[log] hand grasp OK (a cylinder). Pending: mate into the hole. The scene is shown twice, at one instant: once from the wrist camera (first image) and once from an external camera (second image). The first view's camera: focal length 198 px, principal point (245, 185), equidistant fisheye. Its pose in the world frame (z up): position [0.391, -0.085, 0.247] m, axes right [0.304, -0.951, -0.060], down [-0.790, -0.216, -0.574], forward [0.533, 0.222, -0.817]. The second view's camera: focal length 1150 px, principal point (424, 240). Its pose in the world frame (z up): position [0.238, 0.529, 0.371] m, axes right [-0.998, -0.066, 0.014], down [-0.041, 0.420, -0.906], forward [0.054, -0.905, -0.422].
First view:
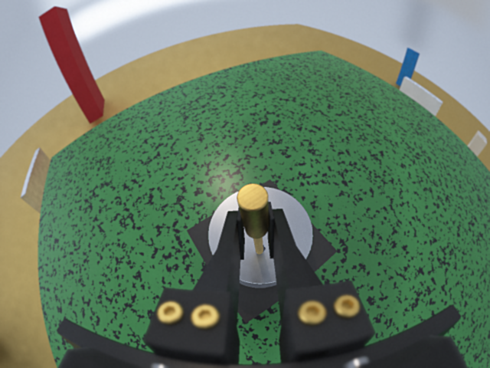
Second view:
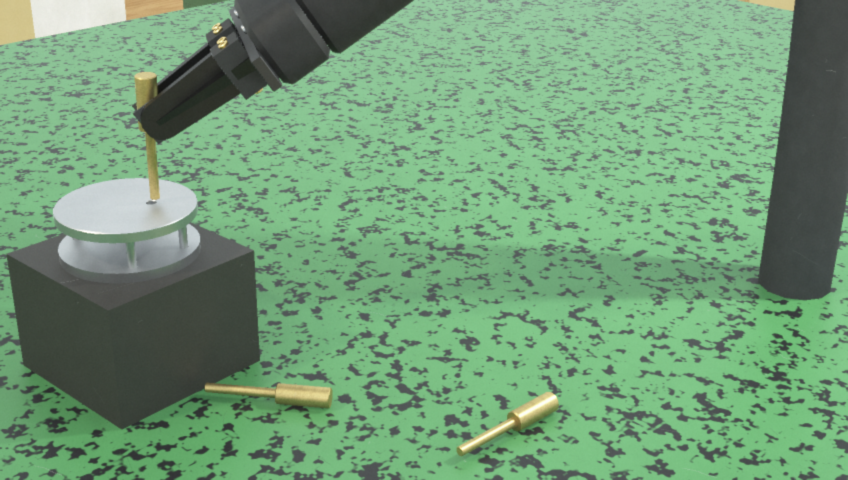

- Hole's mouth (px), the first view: (260, 248)
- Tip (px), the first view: (259, 250)
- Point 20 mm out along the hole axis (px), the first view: (261, 239)
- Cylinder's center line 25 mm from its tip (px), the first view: (258, 239)
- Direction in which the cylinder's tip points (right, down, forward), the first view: [0.10, 0.56, 0.82]
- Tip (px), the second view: (155, 198)
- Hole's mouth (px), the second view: (151, 202)
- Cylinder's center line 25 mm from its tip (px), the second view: (152, 158)
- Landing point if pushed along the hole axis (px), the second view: (155, 202)
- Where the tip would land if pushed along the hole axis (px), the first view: (259, 251)

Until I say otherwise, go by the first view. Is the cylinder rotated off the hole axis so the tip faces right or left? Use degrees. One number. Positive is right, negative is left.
2

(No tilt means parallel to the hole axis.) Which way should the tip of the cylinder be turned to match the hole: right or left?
Left

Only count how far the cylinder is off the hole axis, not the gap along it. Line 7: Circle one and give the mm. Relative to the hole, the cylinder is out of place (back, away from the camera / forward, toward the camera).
Forward, toward the camera, 2.5 mm

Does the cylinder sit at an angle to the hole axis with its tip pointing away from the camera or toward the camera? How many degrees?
1 degree away

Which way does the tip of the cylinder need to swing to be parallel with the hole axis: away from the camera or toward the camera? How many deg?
1 degree toward

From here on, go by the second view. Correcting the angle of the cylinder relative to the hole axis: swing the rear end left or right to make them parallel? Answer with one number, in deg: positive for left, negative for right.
1

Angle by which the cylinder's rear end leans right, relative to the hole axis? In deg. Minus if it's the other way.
1
